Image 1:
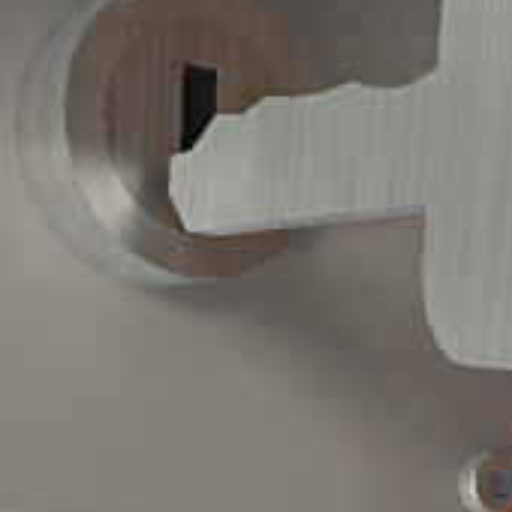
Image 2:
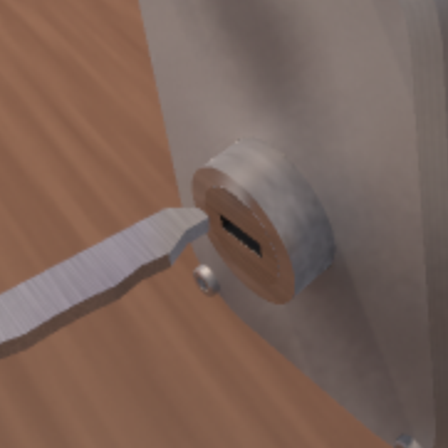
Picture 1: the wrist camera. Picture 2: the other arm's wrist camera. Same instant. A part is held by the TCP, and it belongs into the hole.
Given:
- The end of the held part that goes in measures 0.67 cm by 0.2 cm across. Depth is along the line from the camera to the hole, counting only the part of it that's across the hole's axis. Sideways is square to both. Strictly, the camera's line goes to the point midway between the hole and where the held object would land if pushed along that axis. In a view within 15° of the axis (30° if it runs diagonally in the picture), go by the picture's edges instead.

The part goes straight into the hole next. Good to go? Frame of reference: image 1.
No. Tilt the part's rear end 8° away from the camera, pivoting on its tip. Shift the part 2.5 mm up in the image and 3.1 mm away from the camera. Then guide it straight in.
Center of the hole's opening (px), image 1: [198, 127]
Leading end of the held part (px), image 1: [186, 176]
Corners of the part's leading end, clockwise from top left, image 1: [171, 156], [203, 160], [201, 196], [168, 192]
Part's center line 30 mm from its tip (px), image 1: [438, 133]
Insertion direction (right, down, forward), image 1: [-0.57, -0.05, 0.82]
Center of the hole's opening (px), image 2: [241, 235]
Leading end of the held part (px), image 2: [204, 219]
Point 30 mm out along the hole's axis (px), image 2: [1, 426]
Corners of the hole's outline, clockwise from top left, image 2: [219, 212], [260, 243], [263, 259], [222, 227]
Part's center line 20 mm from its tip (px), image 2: [37, 309]
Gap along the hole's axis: 2.3 mm
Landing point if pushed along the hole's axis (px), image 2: [219, 207]
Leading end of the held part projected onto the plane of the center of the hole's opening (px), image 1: [166, 181]

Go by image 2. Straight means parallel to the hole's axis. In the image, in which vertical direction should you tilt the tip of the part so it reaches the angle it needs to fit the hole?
Up
